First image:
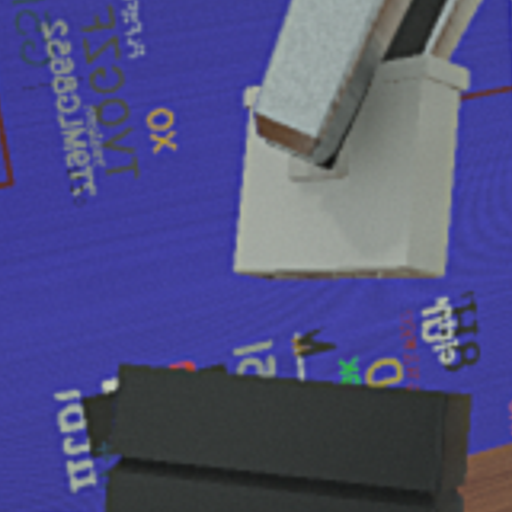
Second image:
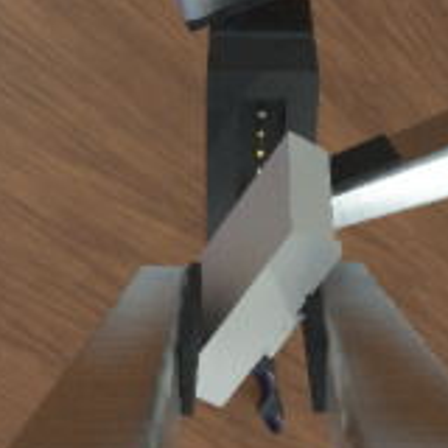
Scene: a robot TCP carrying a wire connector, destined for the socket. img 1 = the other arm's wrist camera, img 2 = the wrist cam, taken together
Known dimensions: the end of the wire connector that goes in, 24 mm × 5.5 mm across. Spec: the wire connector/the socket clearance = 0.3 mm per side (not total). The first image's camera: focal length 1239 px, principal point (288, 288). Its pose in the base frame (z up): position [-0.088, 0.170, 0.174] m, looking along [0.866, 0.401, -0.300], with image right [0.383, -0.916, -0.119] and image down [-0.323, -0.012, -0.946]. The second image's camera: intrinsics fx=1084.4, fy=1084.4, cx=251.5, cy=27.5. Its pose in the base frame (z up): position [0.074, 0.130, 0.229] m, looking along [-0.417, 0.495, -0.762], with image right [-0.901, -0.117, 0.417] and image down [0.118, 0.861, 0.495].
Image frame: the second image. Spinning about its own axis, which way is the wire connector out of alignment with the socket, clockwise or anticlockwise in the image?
It's out clockwise.

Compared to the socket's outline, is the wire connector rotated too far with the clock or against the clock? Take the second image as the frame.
with

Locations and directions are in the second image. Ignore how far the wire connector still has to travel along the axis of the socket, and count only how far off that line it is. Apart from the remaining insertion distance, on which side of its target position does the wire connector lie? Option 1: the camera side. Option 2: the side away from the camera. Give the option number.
1

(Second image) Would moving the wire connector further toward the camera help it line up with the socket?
No

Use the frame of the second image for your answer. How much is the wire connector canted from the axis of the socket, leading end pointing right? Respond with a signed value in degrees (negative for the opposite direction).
1

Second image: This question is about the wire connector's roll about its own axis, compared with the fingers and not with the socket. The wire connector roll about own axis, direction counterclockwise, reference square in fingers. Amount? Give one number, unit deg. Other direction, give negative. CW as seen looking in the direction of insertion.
-31
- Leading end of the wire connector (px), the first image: (333, 275)
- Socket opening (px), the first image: (296, 378)
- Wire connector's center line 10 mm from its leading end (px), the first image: (342, 176)
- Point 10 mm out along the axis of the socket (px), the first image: (305, 278)
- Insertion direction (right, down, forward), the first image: [-0.09, 0.99, -0.07]
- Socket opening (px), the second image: (259, 177)
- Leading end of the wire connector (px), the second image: (257, 209)
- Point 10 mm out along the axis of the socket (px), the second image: (261, 224)
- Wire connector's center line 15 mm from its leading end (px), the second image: (255, 292)
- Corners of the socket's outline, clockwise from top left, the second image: (239, 98), (286, 99), (279, 250), (235, 250)
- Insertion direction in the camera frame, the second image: [-0.01, -0.47, 0.89]
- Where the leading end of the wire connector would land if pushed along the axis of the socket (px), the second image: (256, 161)
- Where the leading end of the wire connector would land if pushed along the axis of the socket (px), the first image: (324, 380)
